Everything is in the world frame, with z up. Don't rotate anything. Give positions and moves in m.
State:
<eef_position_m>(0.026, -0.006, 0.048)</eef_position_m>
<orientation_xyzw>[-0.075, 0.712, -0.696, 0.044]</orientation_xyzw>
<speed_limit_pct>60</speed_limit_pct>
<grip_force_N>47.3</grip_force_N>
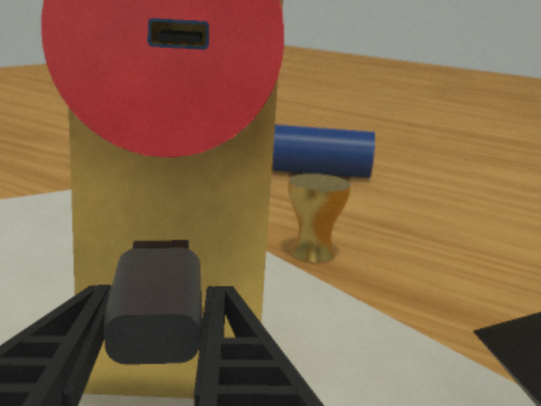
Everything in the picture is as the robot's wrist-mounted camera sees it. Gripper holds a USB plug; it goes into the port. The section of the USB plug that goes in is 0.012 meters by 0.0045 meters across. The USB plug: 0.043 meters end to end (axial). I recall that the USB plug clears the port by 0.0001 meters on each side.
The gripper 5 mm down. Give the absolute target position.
(0.026, -0.006, 0.043)
